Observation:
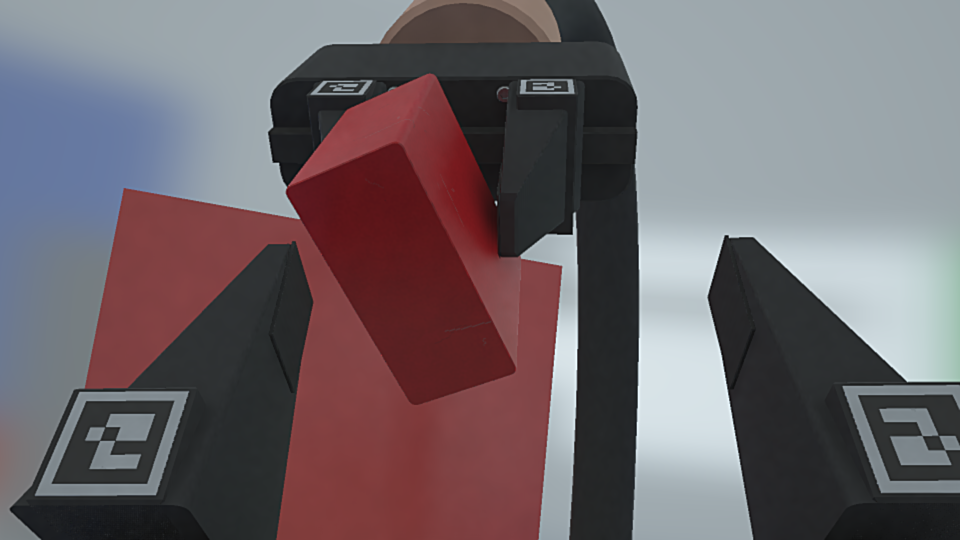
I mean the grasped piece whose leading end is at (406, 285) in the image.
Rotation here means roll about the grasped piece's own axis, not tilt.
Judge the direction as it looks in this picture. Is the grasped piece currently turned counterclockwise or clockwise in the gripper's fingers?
Counterclockwise
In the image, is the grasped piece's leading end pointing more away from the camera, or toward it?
Toward
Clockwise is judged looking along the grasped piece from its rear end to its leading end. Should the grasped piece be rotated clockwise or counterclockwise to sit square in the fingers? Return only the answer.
Counterclockwise
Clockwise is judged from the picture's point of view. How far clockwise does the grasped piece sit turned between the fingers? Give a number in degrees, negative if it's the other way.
-22.9
